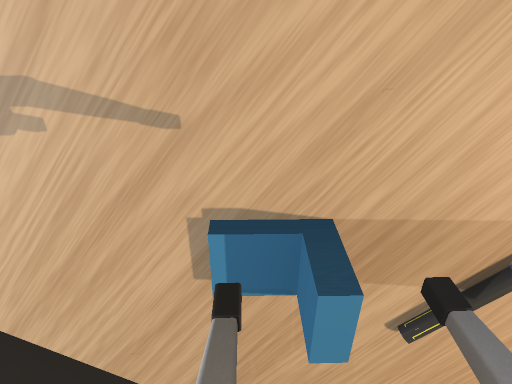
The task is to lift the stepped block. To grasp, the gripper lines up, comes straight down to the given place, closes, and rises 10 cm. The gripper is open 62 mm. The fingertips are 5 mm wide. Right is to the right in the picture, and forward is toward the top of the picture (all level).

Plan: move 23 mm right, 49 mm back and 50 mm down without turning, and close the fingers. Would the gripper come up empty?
No.

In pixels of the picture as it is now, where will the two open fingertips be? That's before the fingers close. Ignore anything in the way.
(285, 284) and (397, 281)

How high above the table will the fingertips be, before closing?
61 mm
